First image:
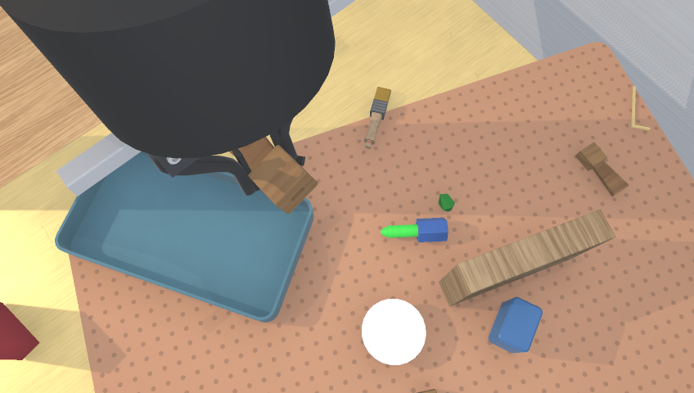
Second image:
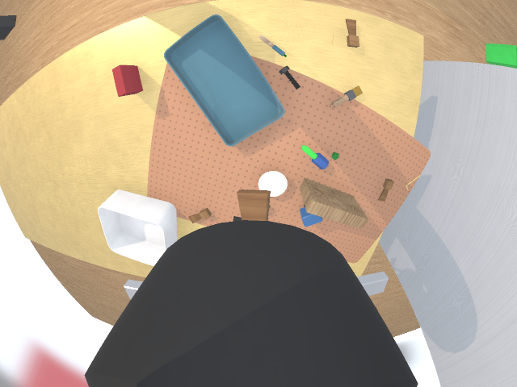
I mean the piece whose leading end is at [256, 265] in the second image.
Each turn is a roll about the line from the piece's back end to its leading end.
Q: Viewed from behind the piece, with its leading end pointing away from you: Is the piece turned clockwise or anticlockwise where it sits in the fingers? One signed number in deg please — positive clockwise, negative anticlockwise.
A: 14

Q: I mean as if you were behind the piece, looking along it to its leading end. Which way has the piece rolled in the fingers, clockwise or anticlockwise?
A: clockwise

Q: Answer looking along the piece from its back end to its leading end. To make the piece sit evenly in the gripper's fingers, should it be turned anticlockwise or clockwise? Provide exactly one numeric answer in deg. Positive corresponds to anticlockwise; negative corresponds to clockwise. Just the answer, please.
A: 14
